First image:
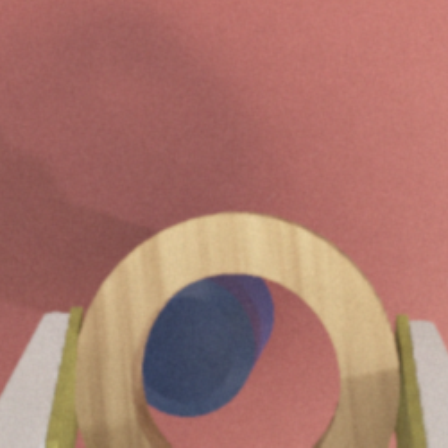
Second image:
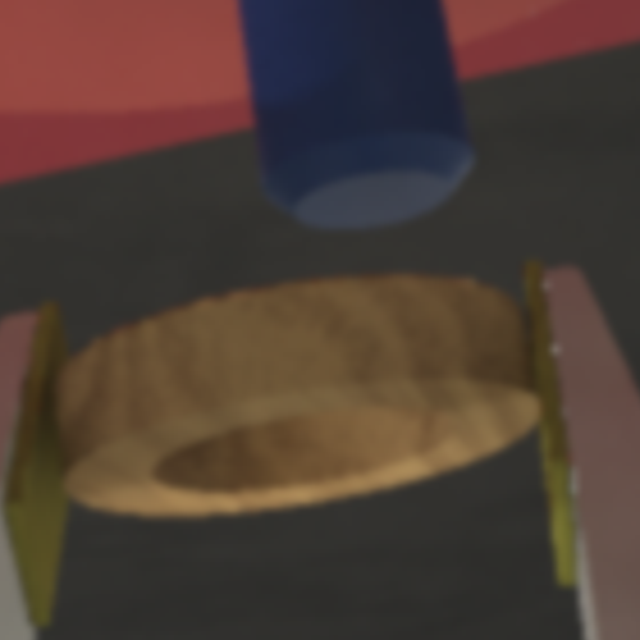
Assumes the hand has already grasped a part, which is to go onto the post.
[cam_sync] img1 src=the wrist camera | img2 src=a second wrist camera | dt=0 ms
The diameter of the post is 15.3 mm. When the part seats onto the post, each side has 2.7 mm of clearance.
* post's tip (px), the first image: [184, 348]
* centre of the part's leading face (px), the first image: [241, 370]
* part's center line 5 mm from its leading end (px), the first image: [236, 378]
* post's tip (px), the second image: [372, 200]
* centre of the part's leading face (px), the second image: [291, 352]
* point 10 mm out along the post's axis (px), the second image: [396, 340]
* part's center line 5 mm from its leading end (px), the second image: [302, 426]
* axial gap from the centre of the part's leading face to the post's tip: 9.7 mm
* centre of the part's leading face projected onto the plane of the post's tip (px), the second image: [272, 215]
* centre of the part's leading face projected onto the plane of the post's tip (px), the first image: [249, 357]
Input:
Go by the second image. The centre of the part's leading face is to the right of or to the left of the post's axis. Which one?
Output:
left
